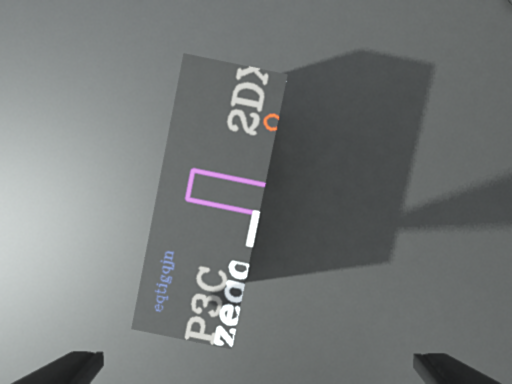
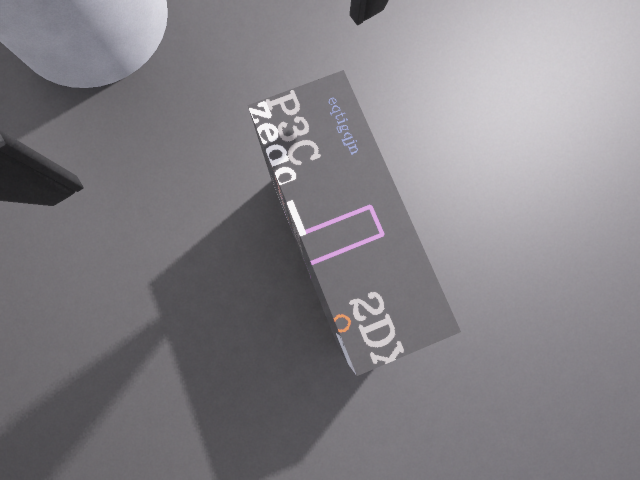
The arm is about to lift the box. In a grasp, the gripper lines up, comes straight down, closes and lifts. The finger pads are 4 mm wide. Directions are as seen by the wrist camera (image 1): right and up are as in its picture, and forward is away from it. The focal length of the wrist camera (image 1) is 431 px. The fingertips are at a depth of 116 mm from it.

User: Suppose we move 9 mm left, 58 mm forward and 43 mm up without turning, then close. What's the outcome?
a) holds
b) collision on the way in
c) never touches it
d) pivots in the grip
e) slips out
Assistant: a
